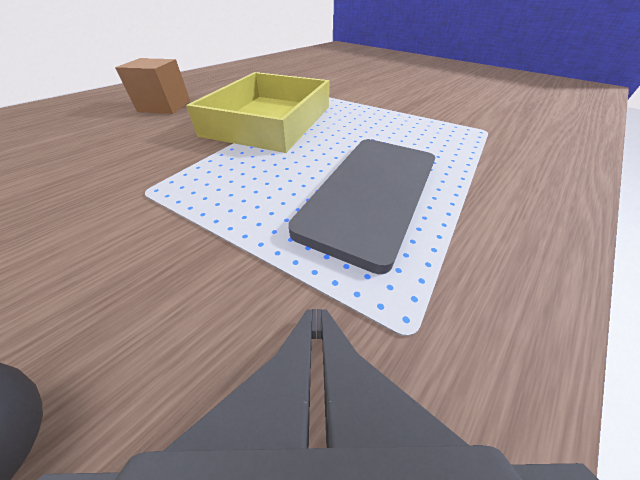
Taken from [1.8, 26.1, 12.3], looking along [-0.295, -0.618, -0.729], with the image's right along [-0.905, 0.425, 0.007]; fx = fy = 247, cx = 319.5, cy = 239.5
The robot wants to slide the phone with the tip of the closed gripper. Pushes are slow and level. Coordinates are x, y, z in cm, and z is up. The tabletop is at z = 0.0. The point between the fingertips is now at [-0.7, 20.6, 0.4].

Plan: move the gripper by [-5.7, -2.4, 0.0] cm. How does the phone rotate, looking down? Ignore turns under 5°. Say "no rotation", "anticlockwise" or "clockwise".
anticlockwise

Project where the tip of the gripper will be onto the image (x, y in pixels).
[381, 247]

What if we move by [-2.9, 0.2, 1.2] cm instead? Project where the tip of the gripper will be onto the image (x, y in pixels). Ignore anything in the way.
[370, 282]

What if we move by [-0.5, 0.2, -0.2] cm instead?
[326, 314]
